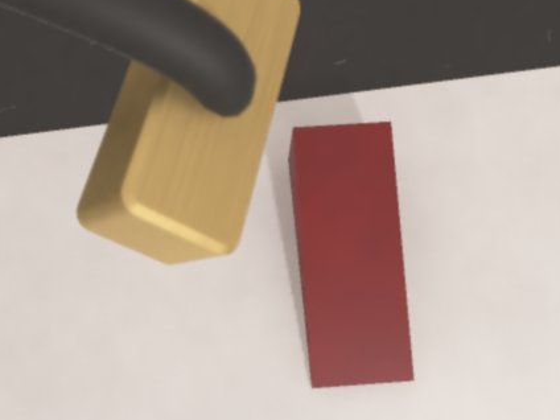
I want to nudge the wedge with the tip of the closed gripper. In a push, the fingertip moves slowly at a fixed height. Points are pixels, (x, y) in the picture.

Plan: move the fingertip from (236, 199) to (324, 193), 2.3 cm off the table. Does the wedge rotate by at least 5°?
Yes
